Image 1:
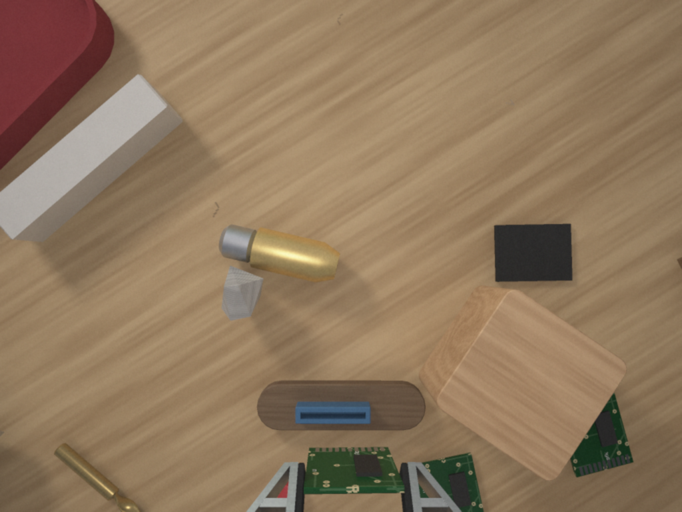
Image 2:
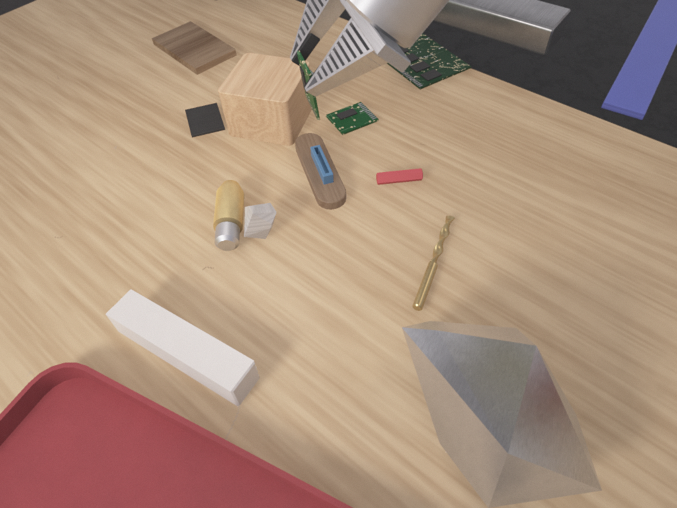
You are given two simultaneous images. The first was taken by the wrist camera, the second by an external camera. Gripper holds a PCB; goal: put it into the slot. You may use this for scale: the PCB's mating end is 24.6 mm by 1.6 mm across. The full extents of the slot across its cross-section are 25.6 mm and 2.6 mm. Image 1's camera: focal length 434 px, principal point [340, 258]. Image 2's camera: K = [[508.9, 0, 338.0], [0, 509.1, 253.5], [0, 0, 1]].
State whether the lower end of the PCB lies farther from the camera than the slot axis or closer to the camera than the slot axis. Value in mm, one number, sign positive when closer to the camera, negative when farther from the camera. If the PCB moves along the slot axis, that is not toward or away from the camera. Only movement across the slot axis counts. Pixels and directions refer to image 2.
-5.1
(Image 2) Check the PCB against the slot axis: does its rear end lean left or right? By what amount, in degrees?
Left, 5 degrees
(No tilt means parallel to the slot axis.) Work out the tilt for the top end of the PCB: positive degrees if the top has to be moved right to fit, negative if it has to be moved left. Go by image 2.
+5°
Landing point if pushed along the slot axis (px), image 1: [347, 412]
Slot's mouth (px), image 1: [332, 415]
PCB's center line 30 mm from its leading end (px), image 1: [354, 490]
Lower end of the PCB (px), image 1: [348, 449]
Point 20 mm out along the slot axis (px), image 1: [331, 435]
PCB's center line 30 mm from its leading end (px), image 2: [303, 61]
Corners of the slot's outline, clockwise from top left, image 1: [300, 412], [365, 412], [365, 419], [300, 419]
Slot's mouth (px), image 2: [321, 159]
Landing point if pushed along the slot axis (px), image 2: [316, 154]
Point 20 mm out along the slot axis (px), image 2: [319, 134]
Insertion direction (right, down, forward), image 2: [0.03, 0.62, 0.79]
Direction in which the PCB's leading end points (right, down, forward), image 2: [0.12, 0.61, 0.78]
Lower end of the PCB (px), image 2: [313, 108]
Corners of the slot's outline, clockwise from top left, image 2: [313, 147], [317, 146], [329, 172], [325, 173]
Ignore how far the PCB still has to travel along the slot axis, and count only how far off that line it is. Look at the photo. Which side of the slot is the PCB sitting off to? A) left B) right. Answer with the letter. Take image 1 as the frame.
B
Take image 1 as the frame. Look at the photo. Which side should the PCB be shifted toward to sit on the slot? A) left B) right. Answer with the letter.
A
